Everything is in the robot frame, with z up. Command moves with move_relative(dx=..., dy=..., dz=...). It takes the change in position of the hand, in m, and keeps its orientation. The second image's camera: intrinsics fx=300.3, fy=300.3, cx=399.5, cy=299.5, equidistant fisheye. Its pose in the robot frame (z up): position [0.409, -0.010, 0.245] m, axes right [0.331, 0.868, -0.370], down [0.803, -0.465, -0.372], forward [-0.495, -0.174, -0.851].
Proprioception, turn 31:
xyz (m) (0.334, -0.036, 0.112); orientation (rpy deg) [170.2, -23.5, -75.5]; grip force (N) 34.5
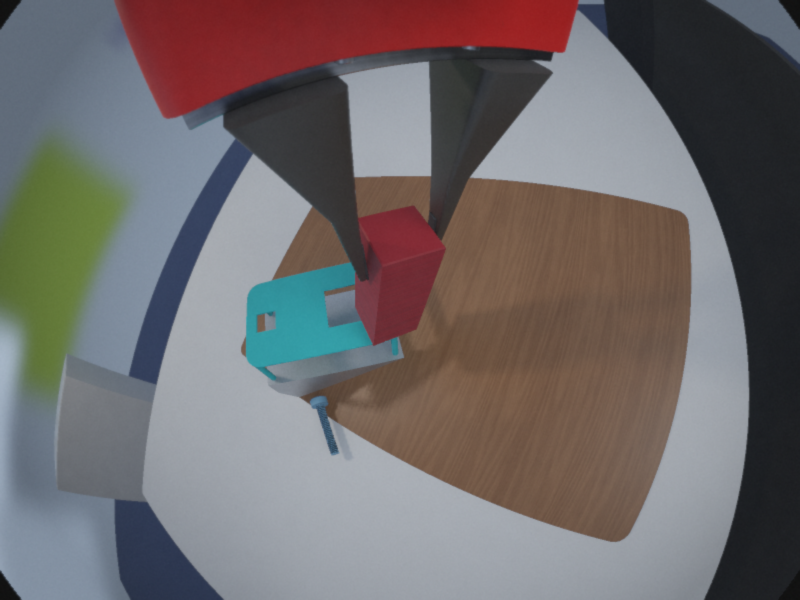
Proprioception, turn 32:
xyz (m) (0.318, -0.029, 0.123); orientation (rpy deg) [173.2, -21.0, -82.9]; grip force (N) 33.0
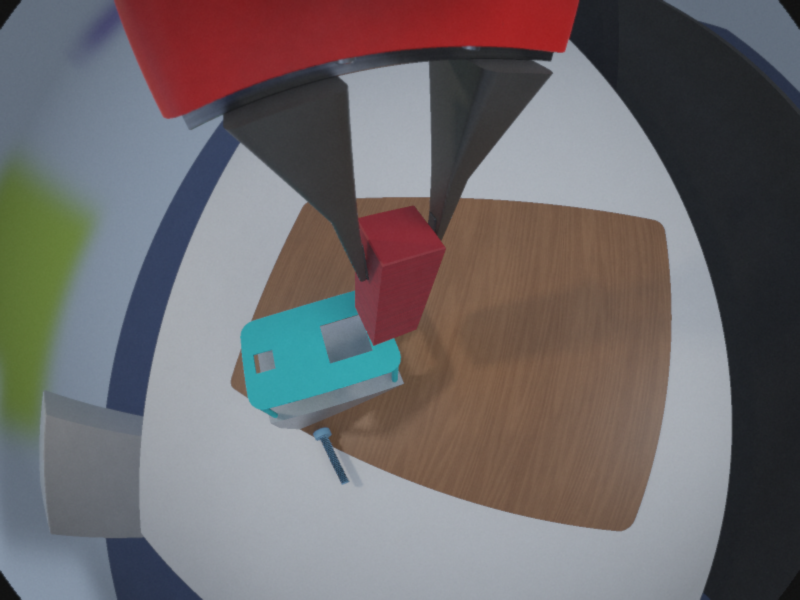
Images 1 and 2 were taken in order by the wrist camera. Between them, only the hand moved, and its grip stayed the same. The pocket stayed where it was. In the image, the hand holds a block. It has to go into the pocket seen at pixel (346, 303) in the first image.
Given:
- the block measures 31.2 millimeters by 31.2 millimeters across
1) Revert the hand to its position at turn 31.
move_relative(dx=0.016, dy=-0.007, dz=-0.011)
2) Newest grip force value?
33.0 N
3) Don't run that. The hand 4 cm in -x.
move_relative(dx=-0.040, dy=0.000, dz=0.000)
